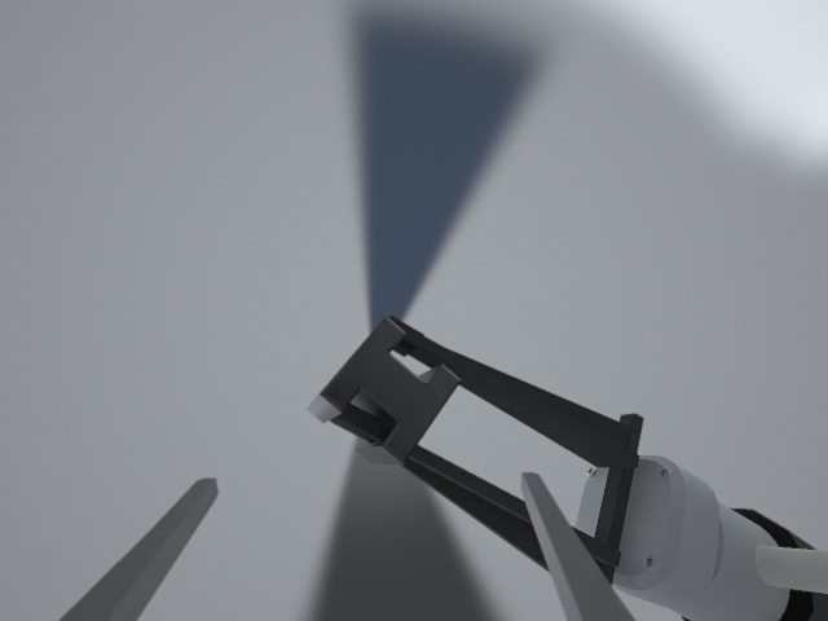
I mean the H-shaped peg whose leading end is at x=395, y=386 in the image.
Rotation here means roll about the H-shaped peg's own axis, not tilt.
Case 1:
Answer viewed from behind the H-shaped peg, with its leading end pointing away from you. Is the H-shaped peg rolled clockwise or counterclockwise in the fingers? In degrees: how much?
Counterclockwise, 12 degrees
